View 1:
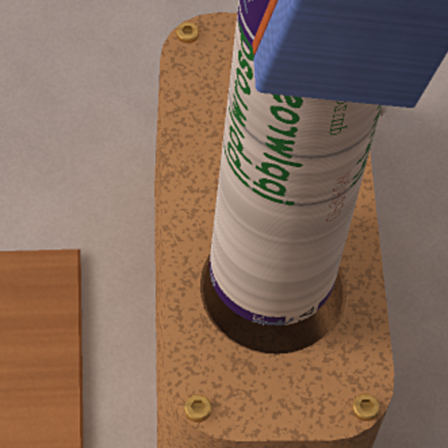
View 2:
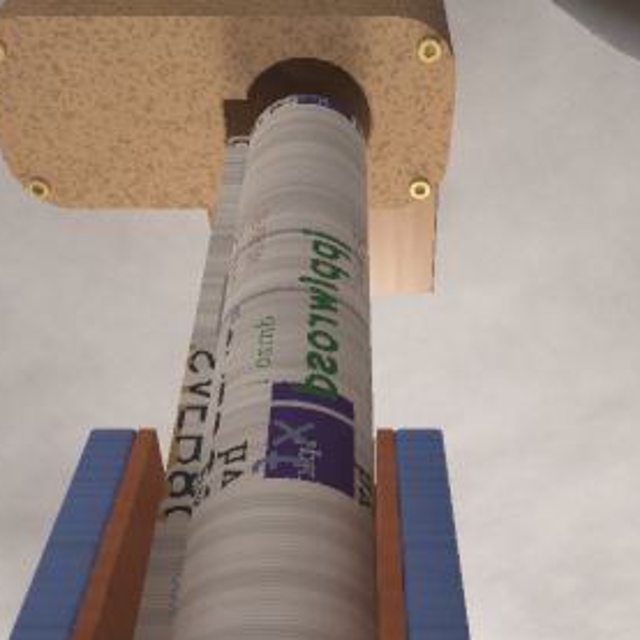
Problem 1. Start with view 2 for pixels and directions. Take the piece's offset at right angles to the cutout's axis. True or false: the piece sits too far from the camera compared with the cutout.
True

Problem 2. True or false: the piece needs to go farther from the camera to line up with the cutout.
False

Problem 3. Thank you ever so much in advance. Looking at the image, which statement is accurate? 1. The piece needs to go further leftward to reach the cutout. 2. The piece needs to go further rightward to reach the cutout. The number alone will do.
1

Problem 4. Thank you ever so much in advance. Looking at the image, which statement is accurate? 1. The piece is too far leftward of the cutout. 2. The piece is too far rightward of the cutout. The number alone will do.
2
